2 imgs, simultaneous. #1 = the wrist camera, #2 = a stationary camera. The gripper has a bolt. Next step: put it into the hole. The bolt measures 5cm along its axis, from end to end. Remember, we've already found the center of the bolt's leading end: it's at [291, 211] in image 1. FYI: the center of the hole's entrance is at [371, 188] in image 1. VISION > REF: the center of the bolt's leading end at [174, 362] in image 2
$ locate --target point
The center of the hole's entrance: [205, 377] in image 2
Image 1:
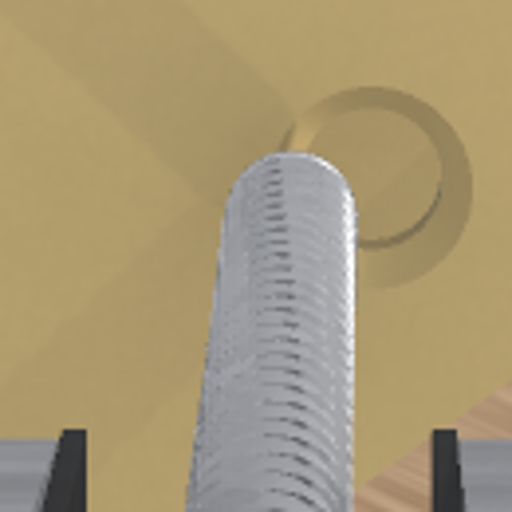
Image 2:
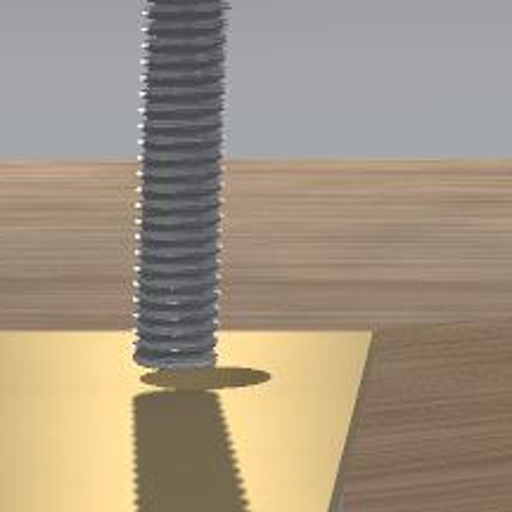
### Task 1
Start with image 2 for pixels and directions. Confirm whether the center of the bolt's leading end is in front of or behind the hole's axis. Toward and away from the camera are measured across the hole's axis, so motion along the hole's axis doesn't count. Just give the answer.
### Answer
in front
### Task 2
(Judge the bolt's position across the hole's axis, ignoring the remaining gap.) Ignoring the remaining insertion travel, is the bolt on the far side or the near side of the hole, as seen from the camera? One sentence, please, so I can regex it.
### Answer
It is on the near side.
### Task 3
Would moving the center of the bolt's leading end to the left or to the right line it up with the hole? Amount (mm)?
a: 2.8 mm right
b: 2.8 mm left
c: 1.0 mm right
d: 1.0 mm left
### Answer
a
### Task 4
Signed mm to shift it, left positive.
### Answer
-2.8 mm
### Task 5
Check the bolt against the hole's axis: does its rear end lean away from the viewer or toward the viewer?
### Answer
toward
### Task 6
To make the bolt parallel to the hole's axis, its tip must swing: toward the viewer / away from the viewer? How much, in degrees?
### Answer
toward, 3°
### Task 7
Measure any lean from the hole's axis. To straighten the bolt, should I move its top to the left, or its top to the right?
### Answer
Top to the left
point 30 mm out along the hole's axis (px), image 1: [373, 436]
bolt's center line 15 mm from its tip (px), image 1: [281, 346]
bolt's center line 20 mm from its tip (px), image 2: [182, 142]
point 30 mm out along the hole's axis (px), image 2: [200, 50]
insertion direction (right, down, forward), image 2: [0.02, 0.98, 0.19]
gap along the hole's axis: 2.2 mm
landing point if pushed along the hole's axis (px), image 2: [175, 385]
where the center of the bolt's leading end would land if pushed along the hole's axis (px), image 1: [292, 197]
